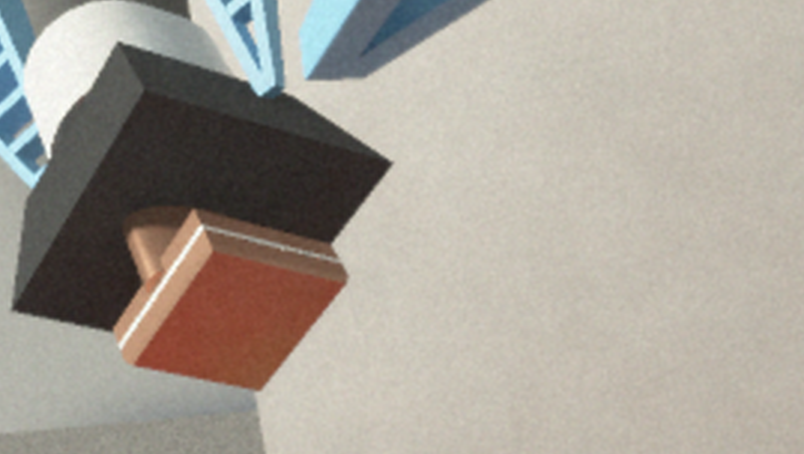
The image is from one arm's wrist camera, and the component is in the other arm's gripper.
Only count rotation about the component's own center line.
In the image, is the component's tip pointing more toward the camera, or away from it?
toward
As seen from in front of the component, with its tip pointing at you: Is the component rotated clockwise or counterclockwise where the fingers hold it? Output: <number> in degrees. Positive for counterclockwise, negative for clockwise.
15
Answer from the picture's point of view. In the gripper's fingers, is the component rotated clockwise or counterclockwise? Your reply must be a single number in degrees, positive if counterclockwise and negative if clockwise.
15
